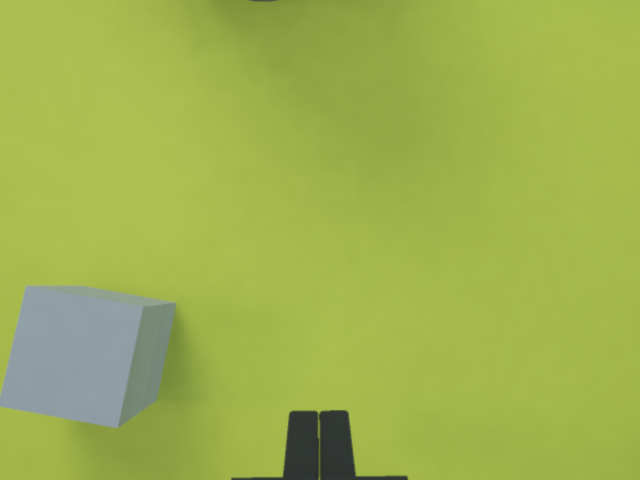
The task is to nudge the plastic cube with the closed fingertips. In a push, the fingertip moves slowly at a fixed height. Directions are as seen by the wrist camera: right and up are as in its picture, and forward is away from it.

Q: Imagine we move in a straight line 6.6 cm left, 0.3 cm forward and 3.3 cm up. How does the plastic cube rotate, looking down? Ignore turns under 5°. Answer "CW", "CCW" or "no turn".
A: CCW

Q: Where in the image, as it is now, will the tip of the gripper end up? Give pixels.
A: (109, 331)

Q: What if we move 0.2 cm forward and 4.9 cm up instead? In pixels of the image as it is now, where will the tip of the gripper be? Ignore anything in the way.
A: (319, 279)
